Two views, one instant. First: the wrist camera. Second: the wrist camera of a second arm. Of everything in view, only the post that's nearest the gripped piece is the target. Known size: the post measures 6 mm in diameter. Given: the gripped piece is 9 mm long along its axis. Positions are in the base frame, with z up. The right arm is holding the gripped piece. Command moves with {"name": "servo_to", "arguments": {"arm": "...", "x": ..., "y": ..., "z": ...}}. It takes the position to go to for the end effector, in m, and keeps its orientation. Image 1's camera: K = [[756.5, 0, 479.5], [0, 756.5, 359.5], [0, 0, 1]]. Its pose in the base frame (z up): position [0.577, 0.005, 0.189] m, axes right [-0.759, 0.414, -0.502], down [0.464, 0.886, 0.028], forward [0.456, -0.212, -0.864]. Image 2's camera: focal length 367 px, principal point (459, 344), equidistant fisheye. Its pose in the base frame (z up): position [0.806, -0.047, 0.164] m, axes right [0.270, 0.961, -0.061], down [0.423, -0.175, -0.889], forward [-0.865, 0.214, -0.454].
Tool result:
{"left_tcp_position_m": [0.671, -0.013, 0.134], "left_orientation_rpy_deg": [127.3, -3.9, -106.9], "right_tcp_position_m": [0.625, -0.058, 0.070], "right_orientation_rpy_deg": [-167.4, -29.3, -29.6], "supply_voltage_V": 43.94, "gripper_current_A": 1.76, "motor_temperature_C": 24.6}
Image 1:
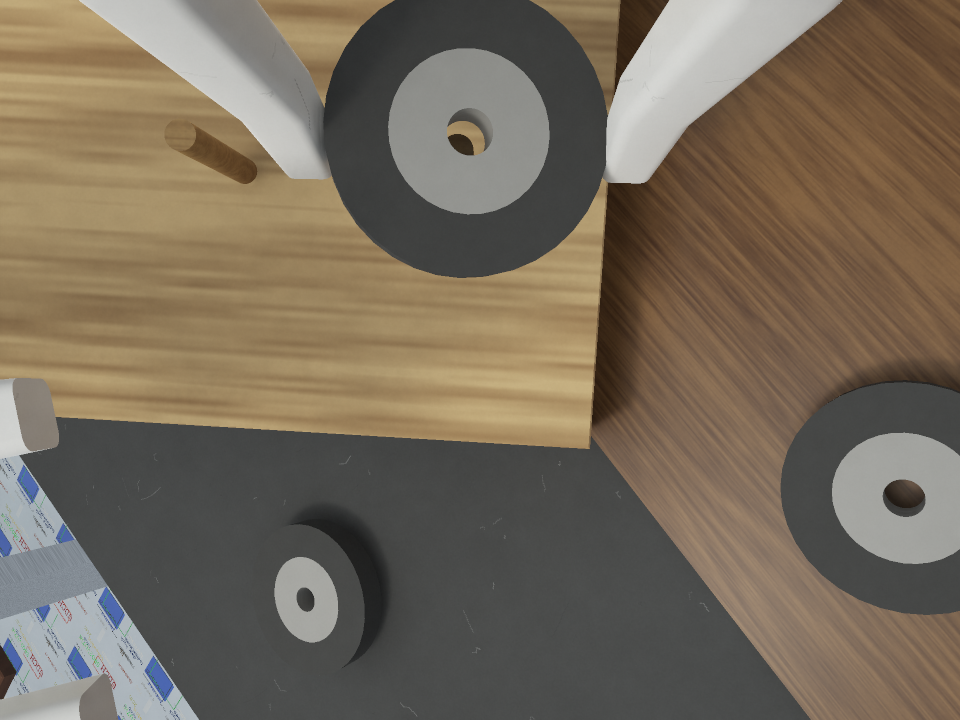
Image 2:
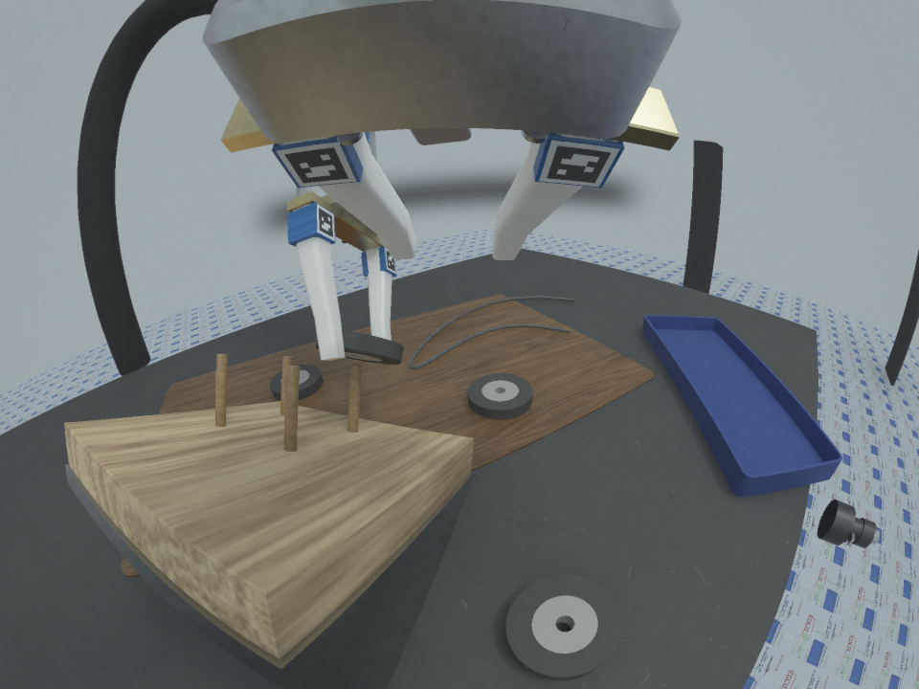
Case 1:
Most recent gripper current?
1.76 A

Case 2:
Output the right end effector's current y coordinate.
-0.058 m

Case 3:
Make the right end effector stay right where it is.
{"name": "servo_to", "arguments": {"arm": "right", "x": 0.625, "y": -0.058, "z": 0.070}}
